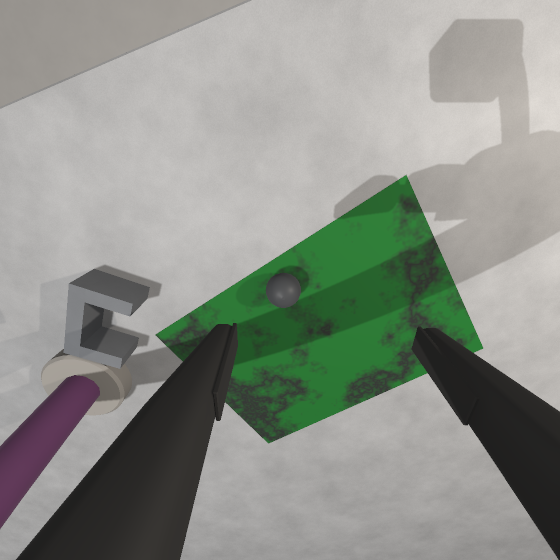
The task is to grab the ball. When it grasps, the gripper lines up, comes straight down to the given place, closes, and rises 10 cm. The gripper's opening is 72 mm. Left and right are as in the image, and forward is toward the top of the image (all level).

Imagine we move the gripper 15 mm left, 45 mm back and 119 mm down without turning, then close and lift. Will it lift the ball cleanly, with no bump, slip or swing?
No.
